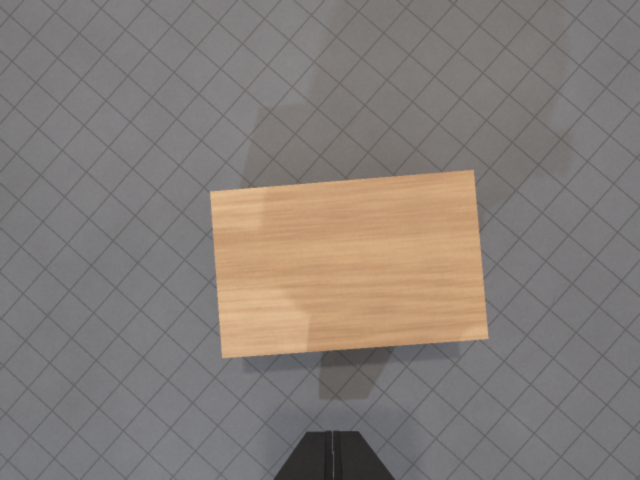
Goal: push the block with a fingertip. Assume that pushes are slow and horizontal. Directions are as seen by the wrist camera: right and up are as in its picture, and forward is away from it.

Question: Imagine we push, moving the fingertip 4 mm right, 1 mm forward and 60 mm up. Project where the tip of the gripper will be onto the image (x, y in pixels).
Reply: (344, 270)

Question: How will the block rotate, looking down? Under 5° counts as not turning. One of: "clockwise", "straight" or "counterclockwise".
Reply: straight

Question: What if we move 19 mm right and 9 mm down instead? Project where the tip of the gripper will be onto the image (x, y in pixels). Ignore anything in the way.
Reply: (386, 466)

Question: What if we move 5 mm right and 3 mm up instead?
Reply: (346, 432)

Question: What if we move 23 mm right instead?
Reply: (396, 440)

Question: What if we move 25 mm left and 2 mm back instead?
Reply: (262, 443)

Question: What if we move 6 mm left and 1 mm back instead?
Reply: (314, 441)

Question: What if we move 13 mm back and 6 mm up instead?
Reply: (334, 443)

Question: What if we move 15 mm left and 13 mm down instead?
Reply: (291, 476)
